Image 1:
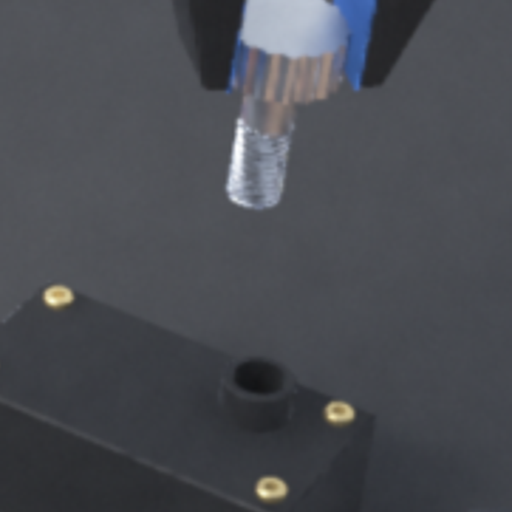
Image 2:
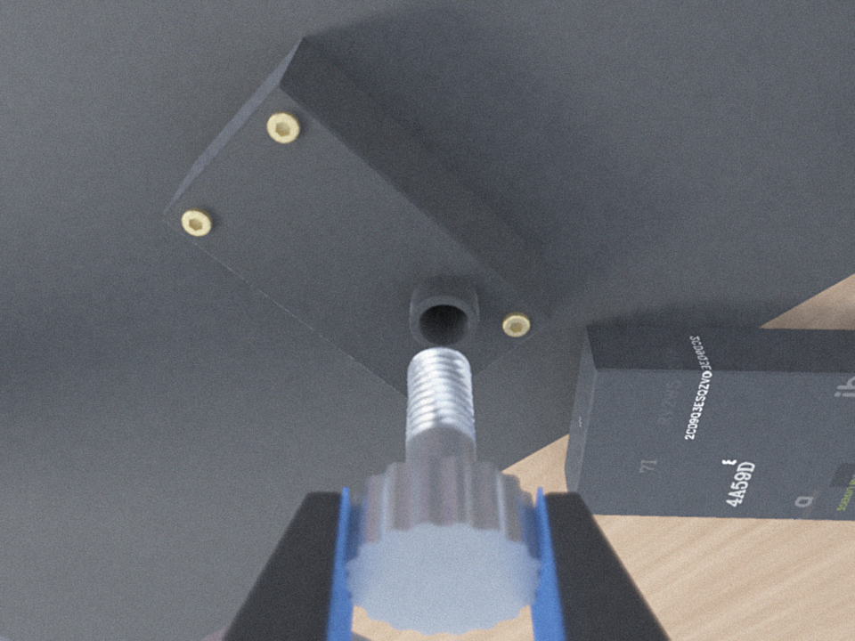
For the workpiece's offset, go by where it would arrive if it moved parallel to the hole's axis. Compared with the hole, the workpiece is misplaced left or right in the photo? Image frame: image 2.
Left
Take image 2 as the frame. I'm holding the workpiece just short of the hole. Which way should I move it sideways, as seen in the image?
Right.
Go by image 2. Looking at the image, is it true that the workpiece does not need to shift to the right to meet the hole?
No
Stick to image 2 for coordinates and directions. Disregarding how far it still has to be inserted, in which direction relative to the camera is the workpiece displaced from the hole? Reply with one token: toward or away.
toward
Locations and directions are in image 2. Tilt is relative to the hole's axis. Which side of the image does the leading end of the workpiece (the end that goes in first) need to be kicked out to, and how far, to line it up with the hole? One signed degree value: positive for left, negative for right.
-2°
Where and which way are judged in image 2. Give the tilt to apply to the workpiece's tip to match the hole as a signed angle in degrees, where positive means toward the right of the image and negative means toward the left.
+2°
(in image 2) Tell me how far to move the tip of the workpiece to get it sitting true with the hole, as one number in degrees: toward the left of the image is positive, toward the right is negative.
-2°
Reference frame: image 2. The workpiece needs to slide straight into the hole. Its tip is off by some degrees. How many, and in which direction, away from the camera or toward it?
2 degrees, toward the camera.
